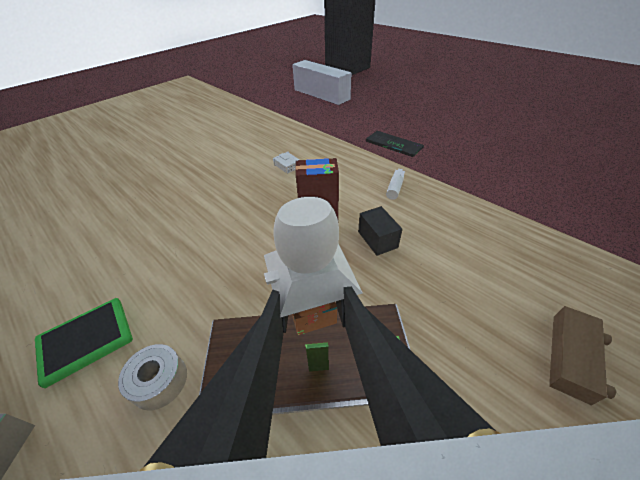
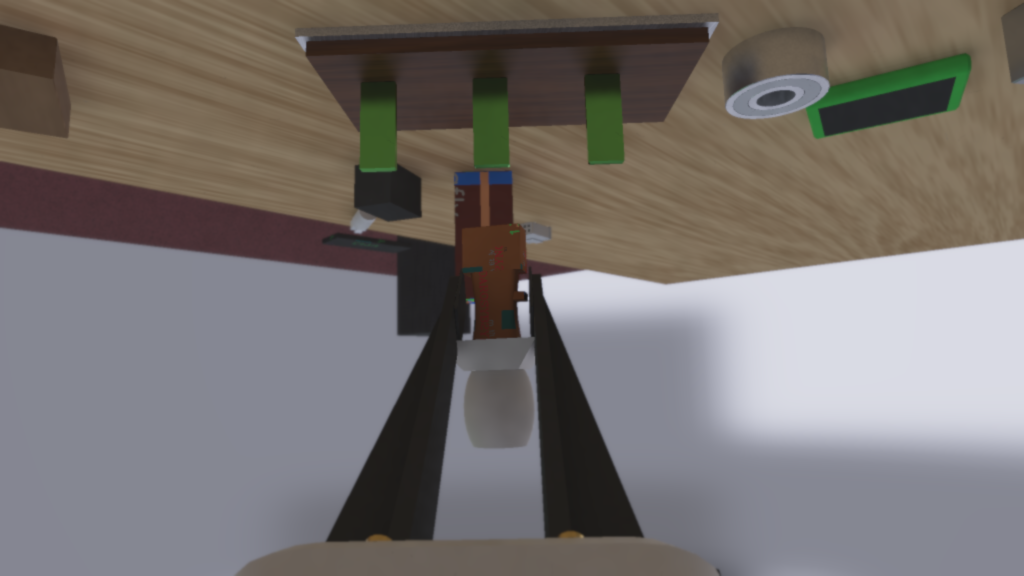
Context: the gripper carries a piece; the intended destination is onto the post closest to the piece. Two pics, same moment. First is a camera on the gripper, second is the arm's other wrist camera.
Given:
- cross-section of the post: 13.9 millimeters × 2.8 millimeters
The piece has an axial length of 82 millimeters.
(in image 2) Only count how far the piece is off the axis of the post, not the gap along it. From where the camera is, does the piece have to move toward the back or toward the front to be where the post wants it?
front
